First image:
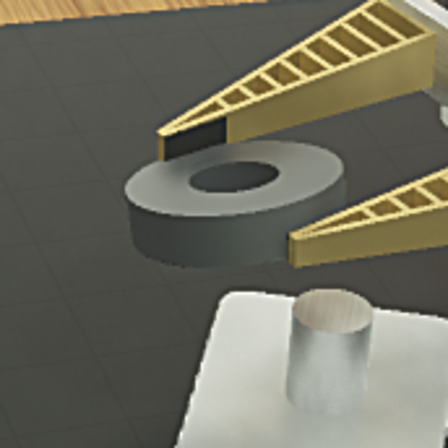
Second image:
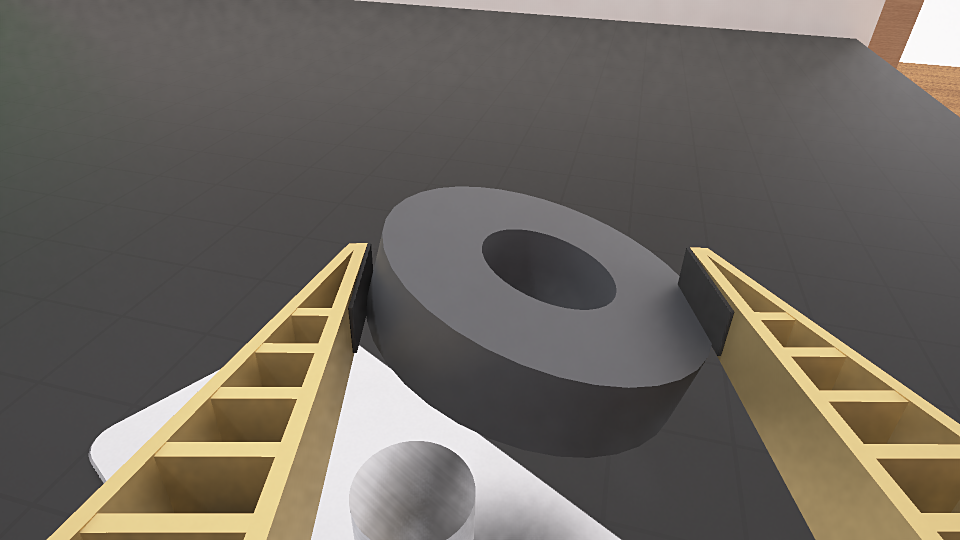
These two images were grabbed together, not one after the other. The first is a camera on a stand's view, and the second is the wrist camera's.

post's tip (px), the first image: (332, 310)
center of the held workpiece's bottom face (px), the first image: (240, 227)
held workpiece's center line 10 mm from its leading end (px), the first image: (235, 189)
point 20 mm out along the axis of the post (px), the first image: (339, 242)
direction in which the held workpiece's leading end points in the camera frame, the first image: [0.09, 0.92, 0.38]
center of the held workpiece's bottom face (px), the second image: (522, 330)
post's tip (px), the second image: (412, 490)
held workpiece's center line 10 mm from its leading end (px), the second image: (542, 282)
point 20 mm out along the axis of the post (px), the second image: (408, 403)
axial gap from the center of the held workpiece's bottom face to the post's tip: 19.5 mm
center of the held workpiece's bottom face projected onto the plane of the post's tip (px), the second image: (515, 411)
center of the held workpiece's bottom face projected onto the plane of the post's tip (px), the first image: (235, 294)

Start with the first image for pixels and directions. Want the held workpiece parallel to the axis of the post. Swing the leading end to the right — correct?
no

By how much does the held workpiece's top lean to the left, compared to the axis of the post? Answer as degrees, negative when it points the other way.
11

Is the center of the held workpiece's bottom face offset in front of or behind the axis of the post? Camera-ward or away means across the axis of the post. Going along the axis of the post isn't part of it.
behind

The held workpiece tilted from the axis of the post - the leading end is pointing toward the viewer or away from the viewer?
toward

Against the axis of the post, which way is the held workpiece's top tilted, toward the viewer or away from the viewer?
away
